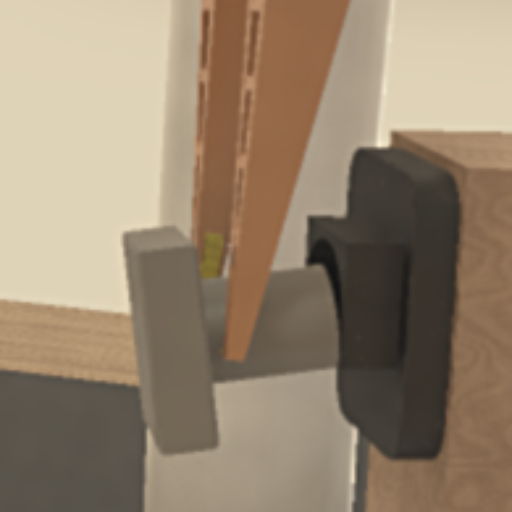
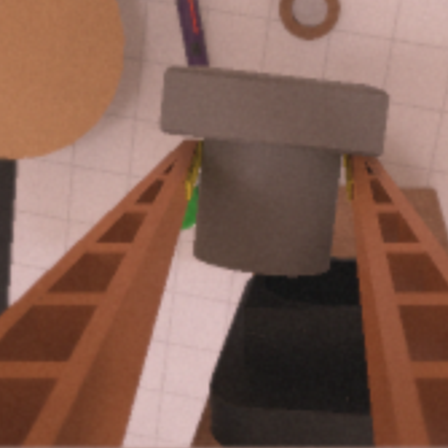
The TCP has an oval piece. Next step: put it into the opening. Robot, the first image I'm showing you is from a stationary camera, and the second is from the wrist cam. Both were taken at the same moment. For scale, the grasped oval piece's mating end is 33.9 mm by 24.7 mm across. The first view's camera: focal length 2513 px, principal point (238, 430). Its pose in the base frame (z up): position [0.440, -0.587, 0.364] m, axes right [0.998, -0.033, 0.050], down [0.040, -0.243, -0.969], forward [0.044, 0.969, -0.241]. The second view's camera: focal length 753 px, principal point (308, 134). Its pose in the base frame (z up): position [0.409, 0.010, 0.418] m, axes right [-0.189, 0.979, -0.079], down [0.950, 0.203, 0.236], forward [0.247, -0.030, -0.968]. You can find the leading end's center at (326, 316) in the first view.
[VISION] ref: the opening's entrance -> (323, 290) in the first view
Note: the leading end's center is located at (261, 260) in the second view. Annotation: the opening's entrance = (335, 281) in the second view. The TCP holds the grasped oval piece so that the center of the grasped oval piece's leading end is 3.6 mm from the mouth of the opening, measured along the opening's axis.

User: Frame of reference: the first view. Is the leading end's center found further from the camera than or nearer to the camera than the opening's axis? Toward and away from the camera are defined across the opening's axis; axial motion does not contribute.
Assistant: Nearer
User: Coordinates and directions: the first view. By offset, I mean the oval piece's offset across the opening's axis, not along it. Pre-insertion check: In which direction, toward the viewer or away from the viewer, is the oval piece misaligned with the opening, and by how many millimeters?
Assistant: Toward the viewer, 18 mm
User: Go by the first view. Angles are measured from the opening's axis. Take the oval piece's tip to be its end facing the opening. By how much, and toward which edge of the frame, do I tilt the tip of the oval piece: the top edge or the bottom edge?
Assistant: 8° toward the bottom edge
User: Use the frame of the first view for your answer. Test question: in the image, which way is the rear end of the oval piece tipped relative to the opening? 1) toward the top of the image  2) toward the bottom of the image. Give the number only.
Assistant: 2
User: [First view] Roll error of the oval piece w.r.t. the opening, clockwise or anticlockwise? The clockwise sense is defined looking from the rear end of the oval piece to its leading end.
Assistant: Anticlockwise
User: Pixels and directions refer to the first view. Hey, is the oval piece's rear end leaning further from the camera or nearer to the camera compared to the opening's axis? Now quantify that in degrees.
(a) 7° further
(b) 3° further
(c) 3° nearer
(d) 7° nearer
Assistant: a
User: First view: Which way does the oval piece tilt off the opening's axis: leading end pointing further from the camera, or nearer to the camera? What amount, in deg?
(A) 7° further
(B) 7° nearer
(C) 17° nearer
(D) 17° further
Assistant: B
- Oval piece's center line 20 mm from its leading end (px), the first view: (243, 327)
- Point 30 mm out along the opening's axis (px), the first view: (203, 289)
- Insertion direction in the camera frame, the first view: [0.98, 0.00, 0.22]
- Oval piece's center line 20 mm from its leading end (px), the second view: (269, 179)
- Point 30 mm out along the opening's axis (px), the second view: (337, 161)
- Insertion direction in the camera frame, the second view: [-0.01, 0.97, 0.24]
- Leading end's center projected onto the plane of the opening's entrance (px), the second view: (261, 273)
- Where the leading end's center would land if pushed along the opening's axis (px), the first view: (341, 316)
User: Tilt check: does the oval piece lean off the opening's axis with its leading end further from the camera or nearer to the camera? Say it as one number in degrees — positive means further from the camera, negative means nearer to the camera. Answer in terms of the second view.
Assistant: -8
